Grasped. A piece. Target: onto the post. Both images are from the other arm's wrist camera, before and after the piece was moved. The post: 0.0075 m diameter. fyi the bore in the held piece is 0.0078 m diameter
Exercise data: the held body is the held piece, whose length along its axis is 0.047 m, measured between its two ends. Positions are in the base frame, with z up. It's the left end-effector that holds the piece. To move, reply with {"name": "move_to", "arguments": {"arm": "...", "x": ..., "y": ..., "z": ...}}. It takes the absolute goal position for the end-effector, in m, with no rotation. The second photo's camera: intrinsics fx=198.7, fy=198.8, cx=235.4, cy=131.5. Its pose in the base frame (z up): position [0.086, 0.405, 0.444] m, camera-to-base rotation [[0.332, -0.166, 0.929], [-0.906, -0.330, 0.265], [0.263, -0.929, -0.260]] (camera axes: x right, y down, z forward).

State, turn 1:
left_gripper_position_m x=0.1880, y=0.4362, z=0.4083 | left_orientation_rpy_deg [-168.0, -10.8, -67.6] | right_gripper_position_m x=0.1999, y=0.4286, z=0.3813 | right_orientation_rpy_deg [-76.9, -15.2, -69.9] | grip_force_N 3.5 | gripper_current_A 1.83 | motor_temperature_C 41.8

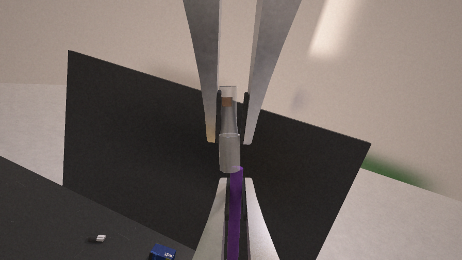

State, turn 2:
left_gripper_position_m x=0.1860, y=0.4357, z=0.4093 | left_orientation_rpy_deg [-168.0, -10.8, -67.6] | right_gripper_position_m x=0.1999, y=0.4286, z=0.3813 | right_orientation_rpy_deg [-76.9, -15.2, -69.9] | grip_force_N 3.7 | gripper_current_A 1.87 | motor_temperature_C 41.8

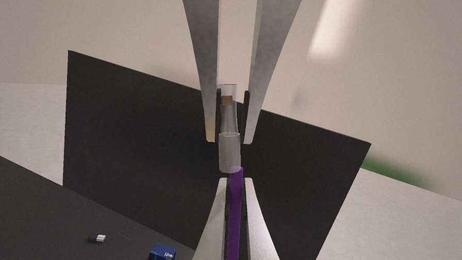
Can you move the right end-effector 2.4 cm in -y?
{"name": "move_to", "arguments": {"arm": "right", "x": 0.1999, "y": 0.4046, "z": 0.3813}}
